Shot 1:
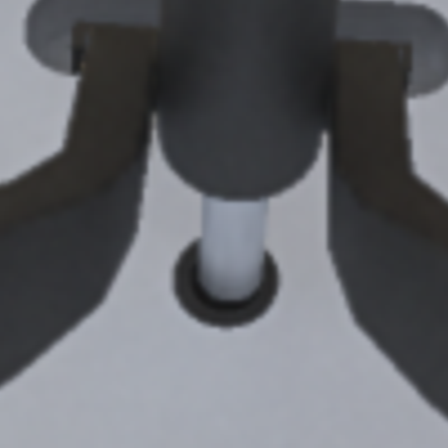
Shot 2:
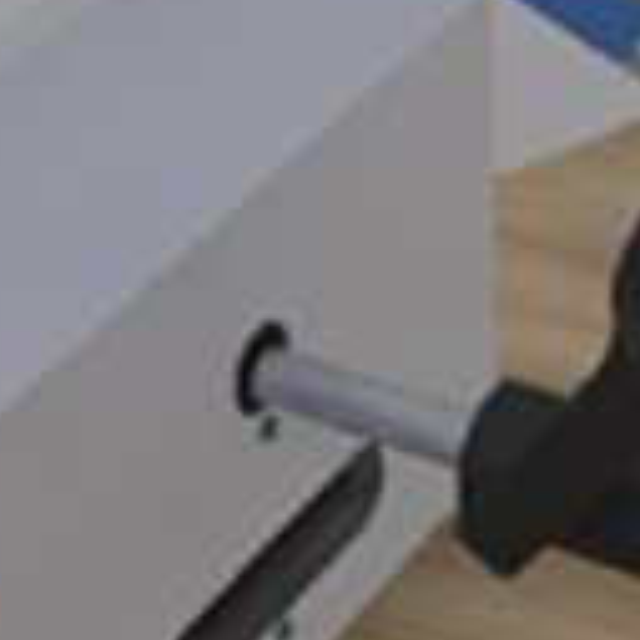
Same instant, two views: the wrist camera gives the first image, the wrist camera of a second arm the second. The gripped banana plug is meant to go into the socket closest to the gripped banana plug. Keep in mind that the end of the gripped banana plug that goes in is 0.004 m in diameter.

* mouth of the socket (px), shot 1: [225, 279]
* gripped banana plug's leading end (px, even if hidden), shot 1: [230, 277]
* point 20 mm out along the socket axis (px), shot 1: [236, 113]
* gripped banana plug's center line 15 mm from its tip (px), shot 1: [238, 156]
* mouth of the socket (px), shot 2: [261, 368]
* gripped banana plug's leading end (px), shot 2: [261, 372]
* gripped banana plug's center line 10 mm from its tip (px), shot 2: [387, 414]
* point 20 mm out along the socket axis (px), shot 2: [518, 454]
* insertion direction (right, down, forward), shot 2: [-0.86, -0.31, 0.41]
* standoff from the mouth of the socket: 0.2 mm
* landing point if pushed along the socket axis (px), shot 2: [259, 371]
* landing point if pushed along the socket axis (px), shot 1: [230, 278]
